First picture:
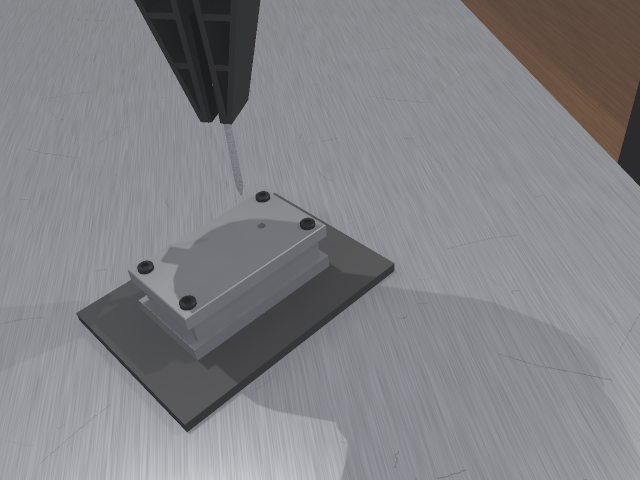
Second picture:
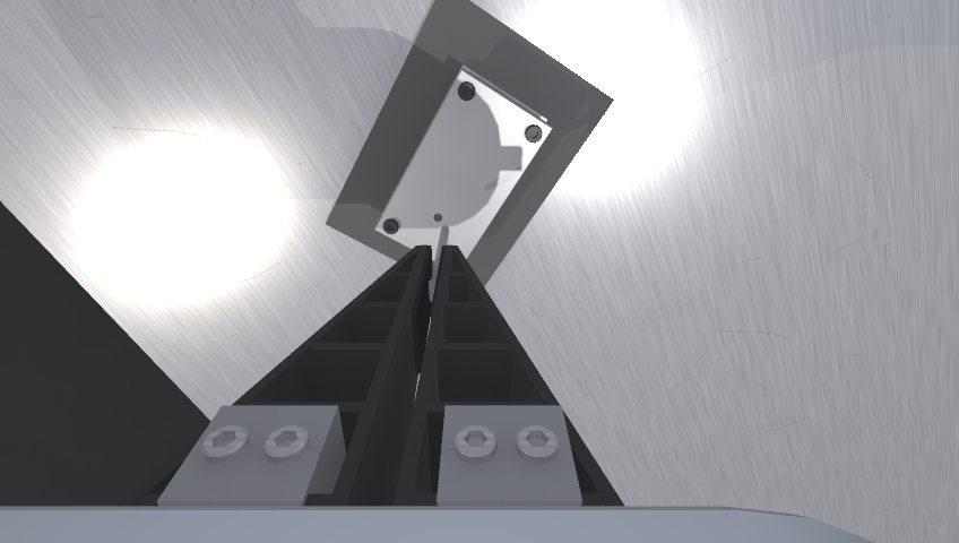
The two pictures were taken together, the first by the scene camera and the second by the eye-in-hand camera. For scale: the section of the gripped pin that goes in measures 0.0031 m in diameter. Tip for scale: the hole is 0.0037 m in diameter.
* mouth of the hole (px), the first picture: (261, 225)
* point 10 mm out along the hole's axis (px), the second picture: (436, 226)
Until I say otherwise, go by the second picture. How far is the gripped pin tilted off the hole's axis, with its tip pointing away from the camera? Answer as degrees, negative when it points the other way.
+1
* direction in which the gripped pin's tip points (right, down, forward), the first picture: [0.08, 0.75, 0.66]
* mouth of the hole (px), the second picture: (438, 217)
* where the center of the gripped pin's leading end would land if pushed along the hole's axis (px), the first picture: (248, 230)
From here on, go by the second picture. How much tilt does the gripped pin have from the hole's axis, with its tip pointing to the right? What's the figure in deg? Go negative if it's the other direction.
0
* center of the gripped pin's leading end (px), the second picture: (445, 225)
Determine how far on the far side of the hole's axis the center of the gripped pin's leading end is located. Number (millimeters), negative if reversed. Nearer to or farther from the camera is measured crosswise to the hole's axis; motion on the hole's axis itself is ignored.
-5.1
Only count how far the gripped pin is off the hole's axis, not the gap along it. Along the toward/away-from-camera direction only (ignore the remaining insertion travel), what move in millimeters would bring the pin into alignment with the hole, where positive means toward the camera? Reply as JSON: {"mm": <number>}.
{"mm": -5.1}
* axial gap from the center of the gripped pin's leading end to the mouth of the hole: 19.0 mm
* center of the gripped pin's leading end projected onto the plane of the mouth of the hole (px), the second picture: (448, 208)
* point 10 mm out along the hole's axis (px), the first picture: (258, 207)
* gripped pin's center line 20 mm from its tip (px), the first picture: (233, 154)
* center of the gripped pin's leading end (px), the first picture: (241, 195)
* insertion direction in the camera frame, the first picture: [0.07, 0.76, 0.65]
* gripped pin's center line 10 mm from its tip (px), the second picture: (444, 235)
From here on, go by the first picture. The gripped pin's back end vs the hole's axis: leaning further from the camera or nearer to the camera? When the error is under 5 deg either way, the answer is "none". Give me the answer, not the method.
none
